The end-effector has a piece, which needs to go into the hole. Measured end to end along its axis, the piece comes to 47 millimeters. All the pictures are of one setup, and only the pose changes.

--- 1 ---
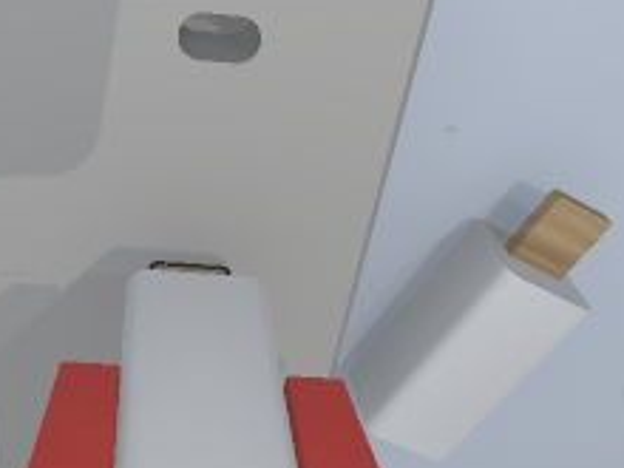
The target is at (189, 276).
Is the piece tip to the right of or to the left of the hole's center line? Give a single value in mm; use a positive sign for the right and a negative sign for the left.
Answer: 0.0
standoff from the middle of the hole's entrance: 0.2 mm

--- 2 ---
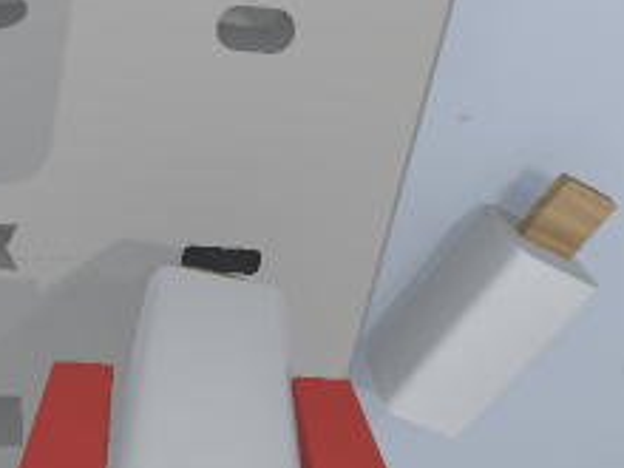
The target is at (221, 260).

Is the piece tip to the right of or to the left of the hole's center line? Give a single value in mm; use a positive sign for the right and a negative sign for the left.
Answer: -2.1
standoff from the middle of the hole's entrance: 5.3 mm

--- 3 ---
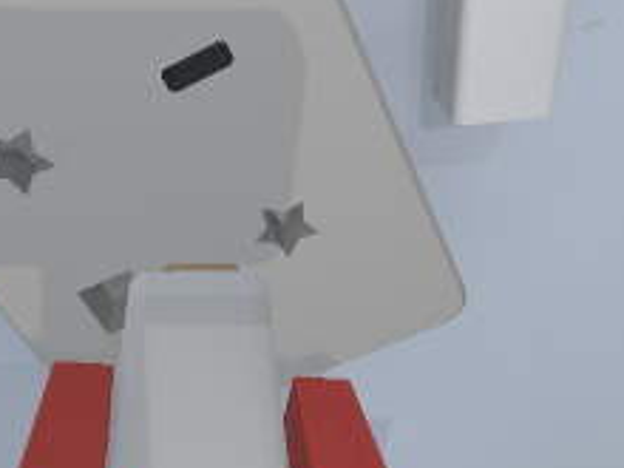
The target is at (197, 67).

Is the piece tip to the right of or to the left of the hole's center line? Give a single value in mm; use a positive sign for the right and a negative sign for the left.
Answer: -0.9
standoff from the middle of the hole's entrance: 29.9 mm

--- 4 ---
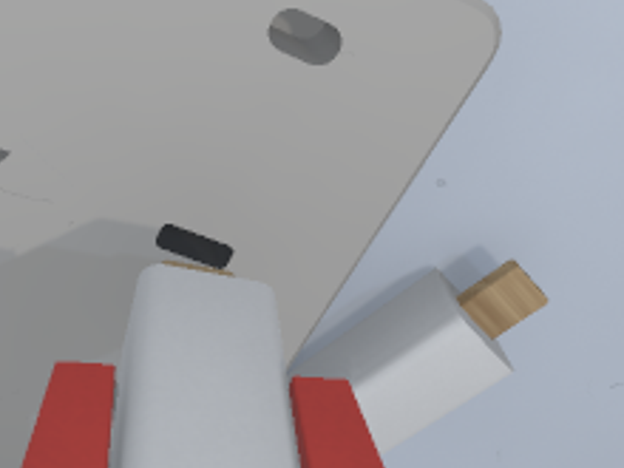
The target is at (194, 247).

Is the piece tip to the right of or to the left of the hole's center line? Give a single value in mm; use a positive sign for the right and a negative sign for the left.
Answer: -0.1
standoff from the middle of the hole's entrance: 7.2 mm

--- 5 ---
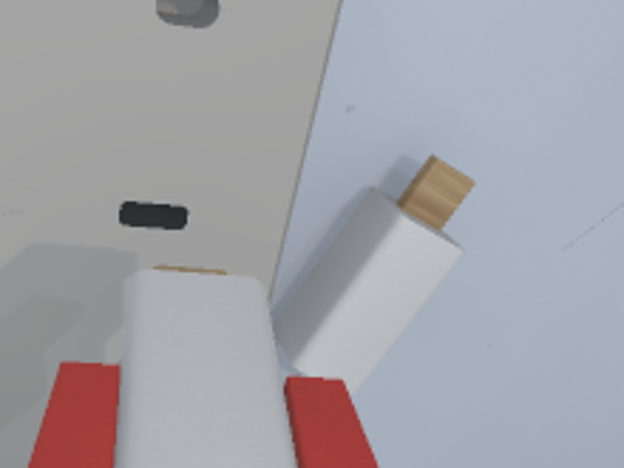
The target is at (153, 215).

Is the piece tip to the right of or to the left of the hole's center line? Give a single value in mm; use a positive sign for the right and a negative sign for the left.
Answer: 1.6
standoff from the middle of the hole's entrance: 24.0 mm

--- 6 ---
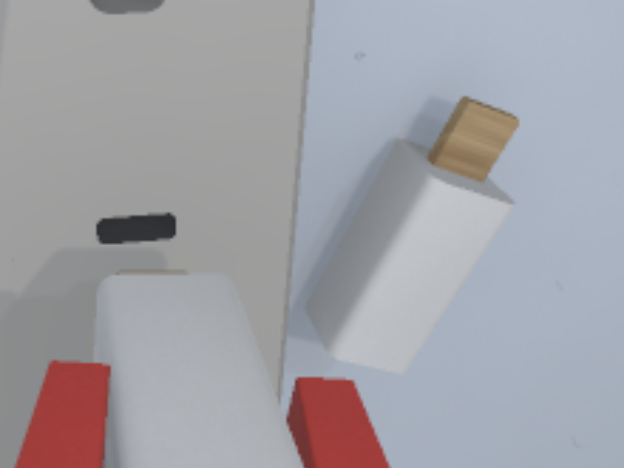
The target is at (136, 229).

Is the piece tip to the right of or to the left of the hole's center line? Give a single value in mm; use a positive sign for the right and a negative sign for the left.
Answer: 0.4
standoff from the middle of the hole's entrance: 8.1 mm

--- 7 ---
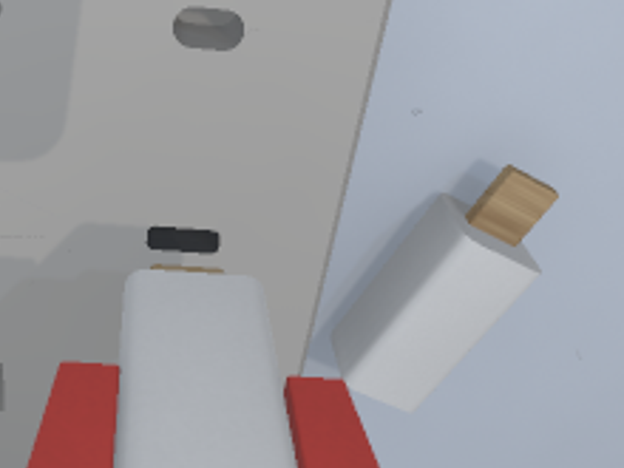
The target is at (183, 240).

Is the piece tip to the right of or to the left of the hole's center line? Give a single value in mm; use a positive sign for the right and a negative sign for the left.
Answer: 0.3
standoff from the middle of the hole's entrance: 15.8 mm

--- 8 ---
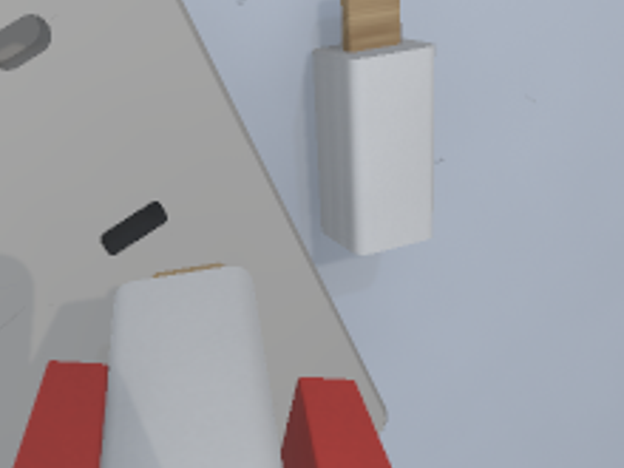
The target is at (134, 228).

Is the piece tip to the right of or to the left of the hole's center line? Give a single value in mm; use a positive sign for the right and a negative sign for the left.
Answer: 2.3
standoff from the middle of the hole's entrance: 21.3 mm
